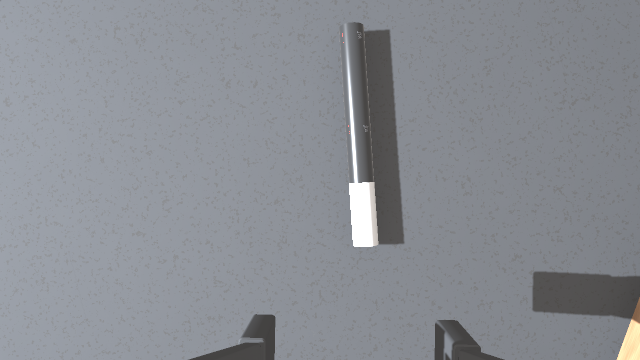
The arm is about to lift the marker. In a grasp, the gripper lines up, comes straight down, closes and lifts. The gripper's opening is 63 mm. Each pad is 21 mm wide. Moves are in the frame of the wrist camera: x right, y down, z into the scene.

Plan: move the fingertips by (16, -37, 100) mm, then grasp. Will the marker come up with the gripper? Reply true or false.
true
